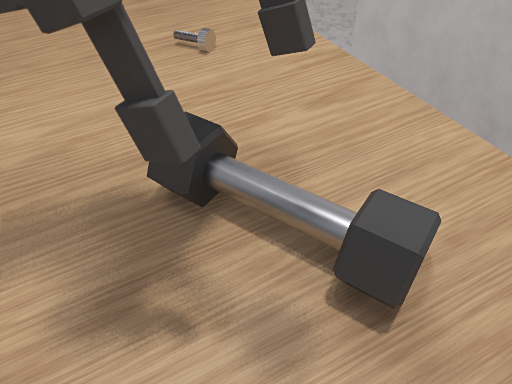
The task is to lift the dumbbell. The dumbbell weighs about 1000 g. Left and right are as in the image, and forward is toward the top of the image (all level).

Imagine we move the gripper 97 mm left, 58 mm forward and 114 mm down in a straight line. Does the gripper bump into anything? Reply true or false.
true
